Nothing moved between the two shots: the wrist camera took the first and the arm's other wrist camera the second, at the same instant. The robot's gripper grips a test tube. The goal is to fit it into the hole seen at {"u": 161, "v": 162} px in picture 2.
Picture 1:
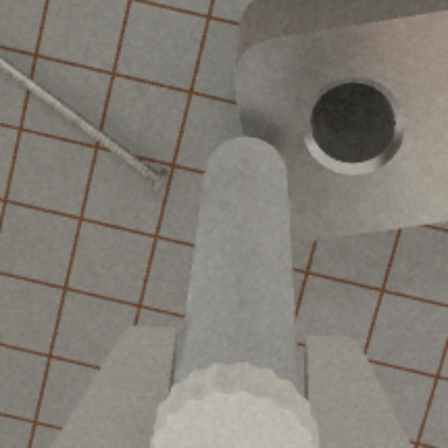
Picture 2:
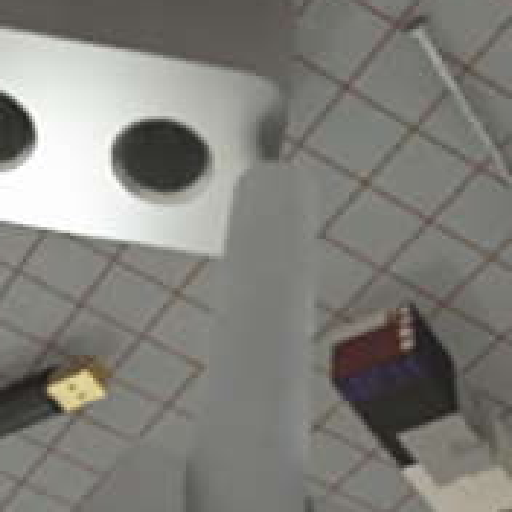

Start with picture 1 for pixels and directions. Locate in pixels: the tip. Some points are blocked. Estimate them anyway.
(245, 173)
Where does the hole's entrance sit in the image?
(353, 126)
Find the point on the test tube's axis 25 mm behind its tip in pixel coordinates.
(243, 239)
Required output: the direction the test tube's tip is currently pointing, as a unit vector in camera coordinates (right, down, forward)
[0.04, -0.18, 0.98]
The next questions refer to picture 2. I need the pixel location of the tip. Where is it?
(276, 193)
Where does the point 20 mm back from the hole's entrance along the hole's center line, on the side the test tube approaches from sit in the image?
(140, 237)
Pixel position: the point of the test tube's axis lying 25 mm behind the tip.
(264, 299)
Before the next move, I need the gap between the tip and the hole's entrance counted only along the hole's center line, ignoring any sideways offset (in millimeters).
6.8
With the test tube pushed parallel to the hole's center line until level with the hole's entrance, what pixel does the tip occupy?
(278, 169)
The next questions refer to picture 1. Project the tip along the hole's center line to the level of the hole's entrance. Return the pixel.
(246, 158)
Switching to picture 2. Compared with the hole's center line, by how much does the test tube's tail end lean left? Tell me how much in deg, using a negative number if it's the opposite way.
0.2
